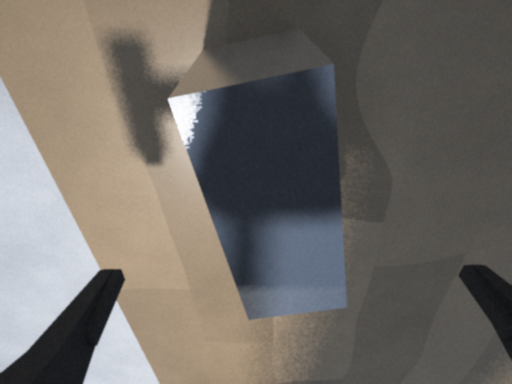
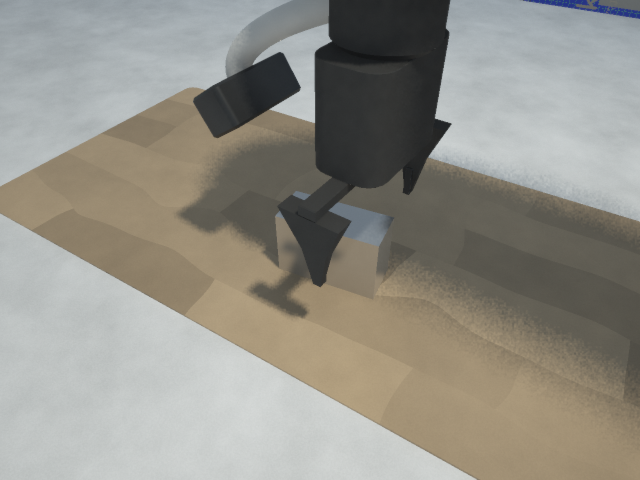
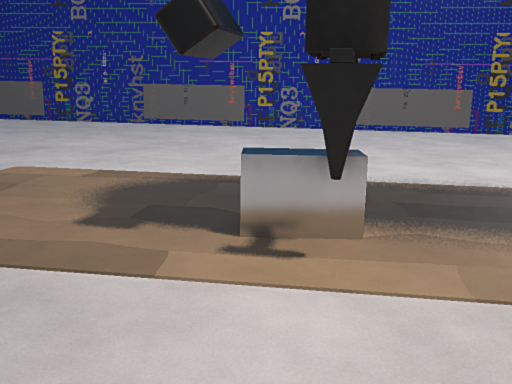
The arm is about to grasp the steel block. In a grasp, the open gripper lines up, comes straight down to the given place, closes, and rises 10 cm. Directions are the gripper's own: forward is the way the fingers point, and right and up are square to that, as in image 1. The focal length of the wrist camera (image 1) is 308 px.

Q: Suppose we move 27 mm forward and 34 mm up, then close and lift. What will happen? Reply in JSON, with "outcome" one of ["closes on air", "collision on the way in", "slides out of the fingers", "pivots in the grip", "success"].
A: {"outcome": "success"}
